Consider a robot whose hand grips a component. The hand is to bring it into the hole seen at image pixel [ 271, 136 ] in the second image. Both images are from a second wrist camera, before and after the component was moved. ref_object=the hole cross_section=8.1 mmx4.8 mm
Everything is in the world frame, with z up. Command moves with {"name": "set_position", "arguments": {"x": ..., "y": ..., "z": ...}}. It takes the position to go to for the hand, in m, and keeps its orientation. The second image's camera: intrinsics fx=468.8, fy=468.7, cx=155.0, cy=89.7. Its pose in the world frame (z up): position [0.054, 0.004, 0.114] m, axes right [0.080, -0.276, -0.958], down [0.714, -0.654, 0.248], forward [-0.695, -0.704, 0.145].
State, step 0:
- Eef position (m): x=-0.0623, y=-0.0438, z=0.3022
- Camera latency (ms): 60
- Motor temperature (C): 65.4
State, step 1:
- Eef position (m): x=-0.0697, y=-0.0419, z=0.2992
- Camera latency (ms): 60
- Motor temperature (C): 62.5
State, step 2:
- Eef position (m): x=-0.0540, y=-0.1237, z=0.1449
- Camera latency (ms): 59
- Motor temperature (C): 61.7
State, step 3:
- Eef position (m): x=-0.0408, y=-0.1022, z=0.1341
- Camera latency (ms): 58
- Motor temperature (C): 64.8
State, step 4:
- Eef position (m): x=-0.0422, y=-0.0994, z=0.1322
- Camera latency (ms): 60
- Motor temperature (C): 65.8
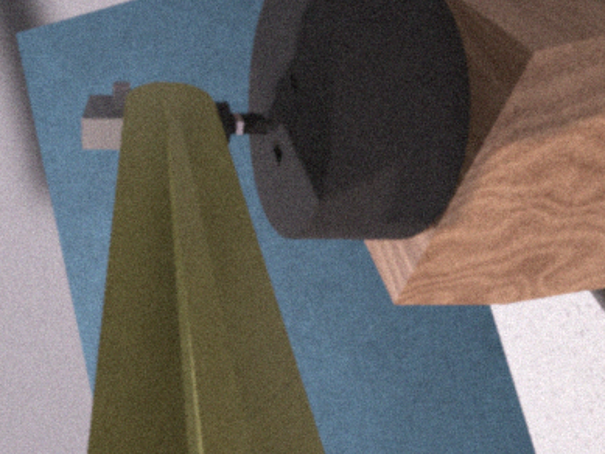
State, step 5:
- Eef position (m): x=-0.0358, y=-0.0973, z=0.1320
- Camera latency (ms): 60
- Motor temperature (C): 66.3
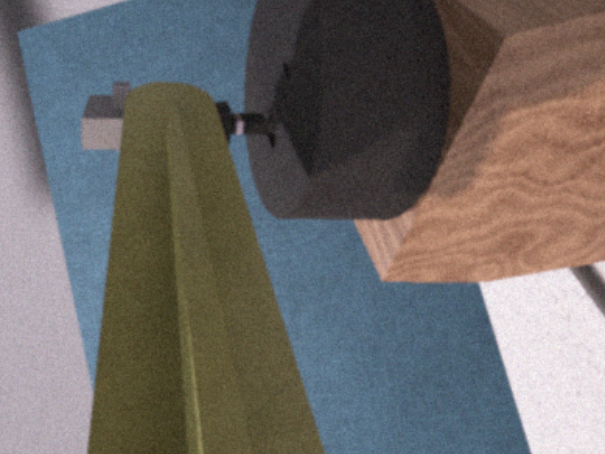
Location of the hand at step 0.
x=-0.0623, y=-0.0438, z=0.3022
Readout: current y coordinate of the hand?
-0.0973
